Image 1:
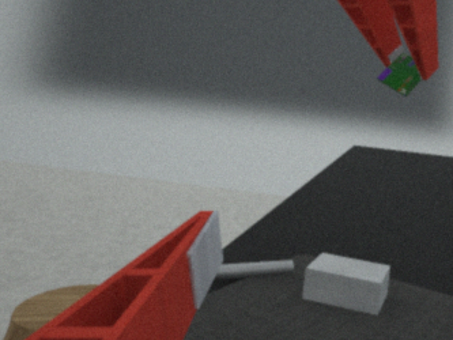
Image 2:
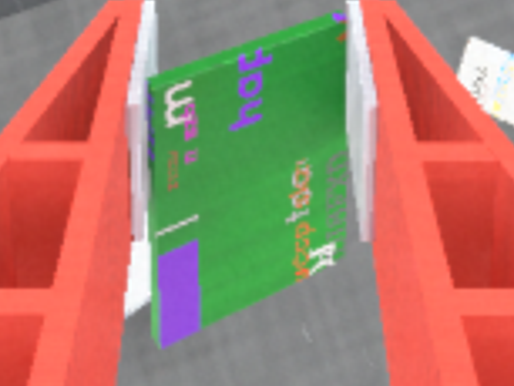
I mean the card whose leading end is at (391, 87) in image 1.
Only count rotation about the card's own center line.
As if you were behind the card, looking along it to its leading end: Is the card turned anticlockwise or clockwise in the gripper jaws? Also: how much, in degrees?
31° anticlockwise
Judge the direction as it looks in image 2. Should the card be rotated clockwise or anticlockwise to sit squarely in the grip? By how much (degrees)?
31° clockwise
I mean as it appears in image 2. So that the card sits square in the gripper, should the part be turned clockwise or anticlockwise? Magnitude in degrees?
31° clockwise
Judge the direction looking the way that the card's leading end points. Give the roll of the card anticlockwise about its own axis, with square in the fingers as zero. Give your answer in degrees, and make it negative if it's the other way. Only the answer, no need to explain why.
31
